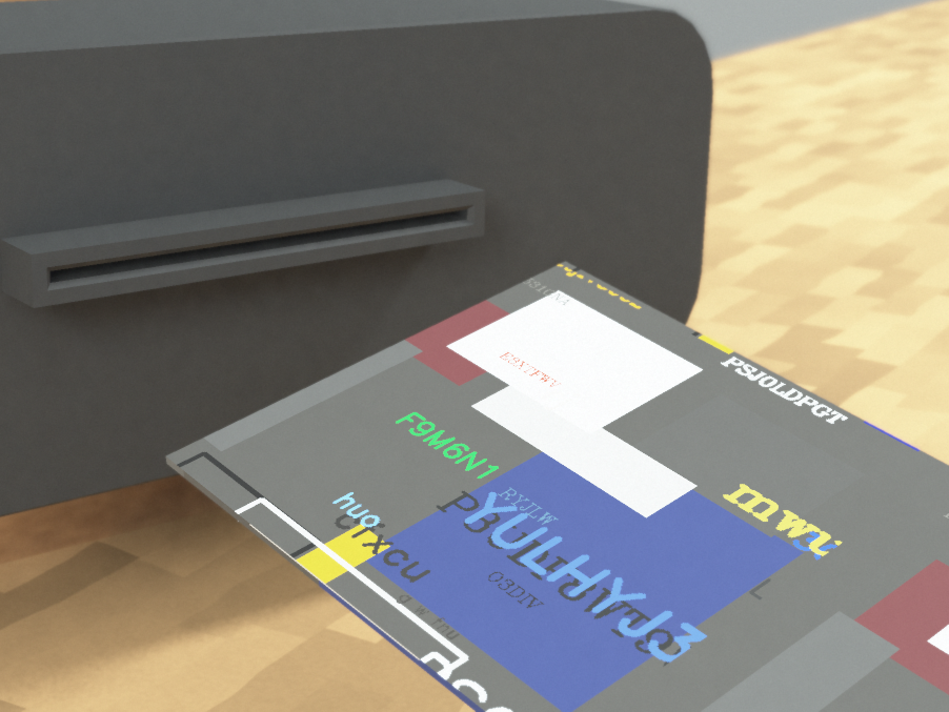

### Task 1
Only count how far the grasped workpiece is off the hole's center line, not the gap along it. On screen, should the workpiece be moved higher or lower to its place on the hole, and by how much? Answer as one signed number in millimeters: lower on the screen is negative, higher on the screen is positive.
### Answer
+6.8 mm

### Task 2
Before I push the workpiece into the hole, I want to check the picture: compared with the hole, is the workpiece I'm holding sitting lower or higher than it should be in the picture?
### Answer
lower

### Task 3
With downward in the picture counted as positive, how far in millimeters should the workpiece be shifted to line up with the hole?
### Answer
-6.8 mm

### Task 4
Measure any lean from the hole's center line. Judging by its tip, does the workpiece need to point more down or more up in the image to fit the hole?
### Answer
down

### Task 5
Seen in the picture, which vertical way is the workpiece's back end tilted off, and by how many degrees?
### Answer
Down, 7°

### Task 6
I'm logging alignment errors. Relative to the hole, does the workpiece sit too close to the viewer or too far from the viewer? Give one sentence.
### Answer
It sits too far from the viewer.

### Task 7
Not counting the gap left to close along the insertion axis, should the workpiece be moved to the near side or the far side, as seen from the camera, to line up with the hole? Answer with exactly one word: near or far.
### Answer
near

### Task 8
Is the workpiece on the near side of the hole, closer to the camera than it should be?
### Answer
No

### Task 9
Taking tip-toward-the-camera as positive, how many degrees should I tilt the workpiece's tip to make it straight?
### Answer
-8 degrees

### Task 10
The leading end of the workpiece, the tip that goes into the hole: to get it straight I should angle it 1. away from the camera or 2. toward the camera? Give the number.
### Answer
1

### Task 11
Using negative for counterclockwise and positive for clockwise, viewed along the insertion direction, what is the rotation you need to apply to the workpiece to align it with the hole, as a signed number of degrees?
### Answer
+13°

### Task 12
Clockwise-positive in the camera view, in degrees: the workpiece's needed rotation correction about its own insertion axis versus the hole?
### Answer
13°
